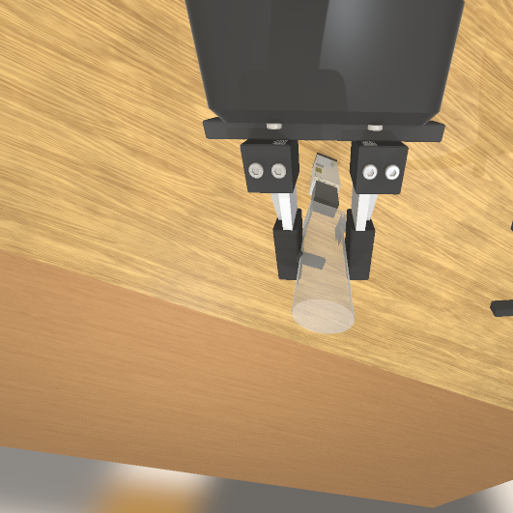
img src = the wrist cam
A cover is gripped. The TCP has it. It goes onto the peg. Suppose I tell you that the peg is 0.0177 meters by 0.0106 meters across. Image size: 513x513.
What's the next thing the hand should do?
It's lined up and straight, so push it straight on.

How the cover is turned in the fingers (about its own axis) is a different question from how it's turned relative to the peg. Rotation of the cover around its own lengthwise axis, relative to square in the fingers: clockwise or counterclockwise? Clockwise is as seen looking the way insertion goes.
clockwise

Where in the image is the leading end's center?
(324, 216)

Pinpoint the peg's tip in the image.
(324, 207)

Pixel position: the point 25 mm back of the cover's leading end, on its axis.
(324, 235)

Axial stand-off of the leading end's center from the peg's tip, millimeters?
14.8 mm

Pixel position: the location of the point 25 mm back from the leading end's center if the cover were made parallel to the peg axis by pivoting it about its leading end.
(324, 235)

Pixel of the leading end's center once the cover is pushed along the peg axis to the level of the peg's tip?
(324, 207)

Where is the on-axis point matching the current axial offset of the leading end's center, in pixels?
(324, 216)
